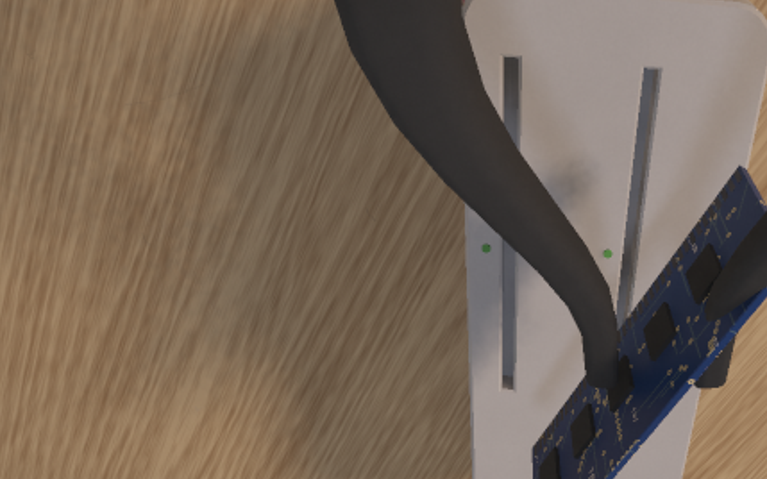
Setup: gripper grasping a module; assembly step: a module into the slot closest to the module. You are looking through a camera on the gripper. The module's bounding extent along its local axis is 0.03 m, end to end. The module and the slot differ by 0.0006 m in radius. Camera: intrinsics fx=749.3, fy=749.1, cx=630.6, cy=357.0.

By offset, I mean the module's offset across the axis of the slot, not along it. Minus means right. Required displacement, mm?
-3.6 mm
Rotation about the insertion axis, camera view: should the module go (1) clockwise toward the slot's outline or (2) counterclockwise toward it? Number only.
2
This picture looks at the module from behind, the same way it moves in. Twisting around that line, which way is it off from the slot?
Clockwise.
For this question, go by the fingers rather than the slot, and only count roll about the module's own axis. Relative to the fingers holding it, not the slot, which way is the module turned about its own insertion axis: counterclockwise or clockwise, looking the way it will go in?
Clockwise
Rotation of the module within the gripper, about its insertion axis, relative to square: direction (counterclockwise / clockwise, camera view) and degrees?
clockwise, 32°
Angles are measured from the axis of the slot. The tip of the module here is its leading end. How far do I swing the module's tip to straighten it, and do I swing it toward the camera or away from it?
3°, away from the camera
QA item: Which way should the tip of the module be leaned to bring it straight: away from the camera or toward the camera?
The tip should be leaned 3° away from the camera.
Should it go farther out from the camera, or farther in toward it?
Farther in toward the camera, 3.4 mm.
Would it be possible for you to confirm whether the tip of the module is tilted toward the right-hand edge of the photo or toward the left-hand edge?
It is tilted toward the left-hand edge.
